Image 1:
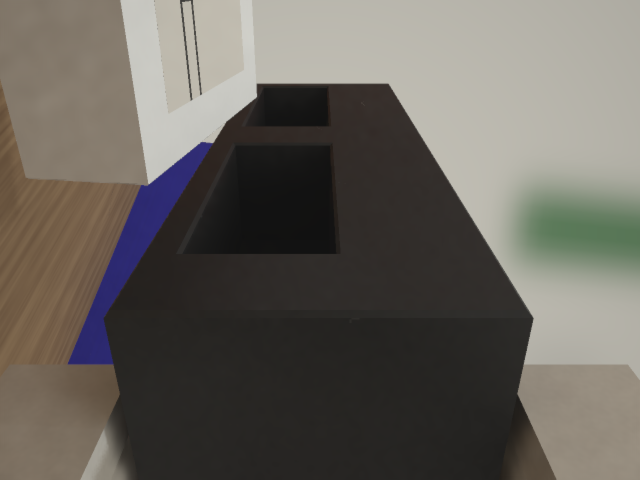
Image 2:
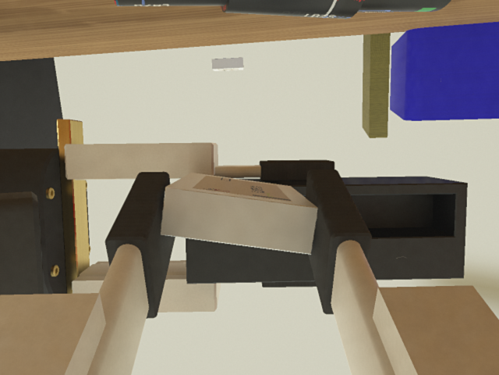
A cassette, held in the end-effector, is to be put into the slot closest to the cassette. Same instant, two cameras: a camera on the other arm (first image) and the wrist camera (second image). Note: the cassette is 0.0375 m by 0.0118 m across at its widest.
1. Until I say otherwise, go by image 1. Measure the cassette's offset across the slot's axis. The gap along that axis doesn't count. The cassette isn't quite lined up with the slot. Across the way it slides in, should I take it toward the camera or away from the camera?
away
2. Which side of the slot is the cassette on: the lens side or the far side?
the lens side
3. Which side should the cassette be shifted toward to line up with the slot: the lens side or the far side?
the far side
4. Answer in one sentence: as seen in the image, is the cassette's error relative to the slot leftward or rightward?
Its error is leftward.
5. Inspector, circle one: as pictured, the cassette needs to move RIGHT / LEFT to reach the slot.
Right
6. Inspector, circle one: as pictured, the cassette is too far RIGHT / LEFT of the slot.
Left
